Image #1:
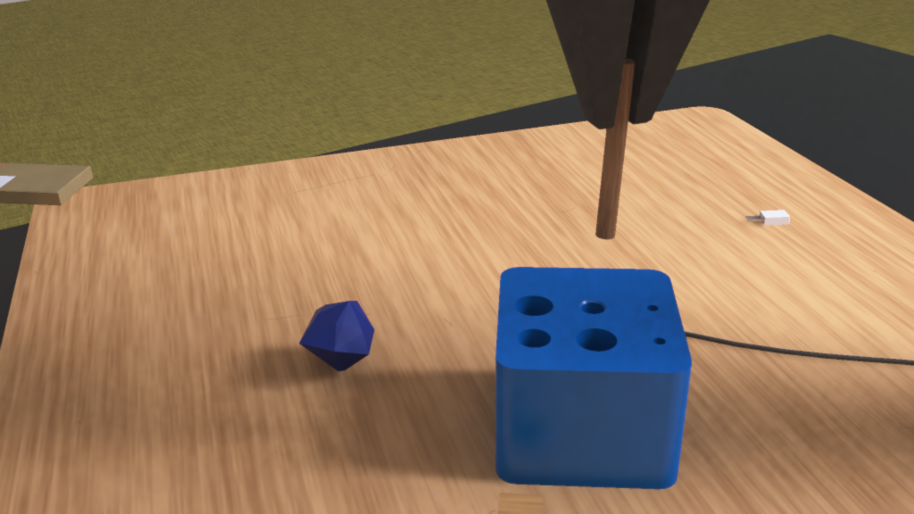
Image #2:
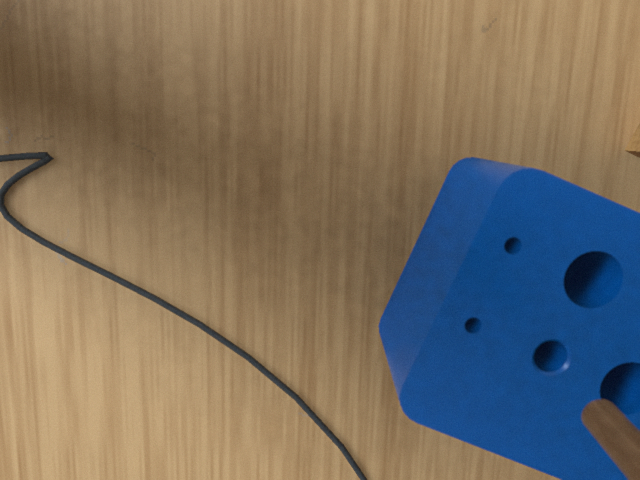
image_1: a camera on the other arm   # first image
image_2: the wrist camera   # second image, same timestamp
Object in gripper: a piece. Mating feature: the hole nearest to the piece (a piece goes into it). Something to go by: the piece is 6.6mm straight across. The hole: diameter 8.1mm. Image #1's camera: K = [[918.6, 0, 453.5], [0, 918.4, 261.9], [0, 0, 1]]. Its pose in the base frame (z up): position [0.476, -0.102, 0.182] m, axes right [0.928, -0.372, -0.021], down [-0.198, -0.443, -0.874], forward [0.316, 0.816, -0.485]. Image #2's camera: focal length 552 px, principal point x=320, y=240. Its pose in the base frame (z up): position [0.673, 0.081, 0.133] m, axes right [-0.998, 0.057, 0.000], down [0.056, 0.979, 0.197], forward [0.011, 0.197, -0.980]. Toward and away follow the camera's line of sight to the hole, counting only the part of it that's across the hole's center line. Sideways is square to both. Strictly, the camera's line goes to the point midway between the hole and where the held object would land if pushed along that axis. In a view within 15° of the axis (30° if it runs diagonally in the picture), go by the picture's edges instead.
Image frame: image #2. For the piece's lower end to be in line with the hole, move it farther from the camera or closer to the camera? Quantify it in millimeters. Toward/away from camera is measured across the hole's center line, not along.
farther, 2 mm
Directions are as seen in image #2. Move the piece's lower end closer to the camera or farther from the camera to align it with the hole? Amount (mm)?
farther, 2 mm
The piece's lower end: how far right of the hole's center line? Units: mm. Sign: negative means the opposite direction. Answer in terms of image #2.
-1
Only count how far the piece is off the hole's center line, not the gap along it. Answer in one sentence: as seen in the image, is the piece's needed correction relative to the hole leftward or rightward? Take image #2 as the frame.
Its needed correction is rightward.
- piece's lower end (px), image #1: x=605, y=235
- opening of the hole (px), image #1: x=592, y=306
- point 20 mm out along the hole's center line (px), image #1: x=595, y=257
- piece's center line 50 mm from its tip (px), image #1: x=620, y=92
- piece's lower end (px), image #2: x=599, y=415
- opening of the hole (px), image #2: x=551, y=357
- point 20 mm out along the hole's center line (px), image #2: x=592, y=397
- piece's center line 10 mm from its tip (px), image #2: x=626, y=445
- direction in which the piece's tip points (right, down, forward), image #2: [0.04, -0.20, 0.98]
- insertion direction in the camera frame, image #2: [0.00, -0.20, 0.98]
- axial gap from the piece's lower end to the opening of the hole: 28 mm
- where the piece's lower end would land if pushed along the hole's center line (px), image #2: x=540, y=355
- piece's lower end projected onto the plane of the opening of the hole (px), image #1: x=600, y=306
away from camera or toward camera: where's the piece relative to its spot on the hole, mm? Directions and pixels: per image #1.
away from camera, 1 mm
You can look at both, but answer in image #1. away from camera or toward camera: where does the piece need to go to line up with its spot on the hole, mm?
toward camera, 1 mm
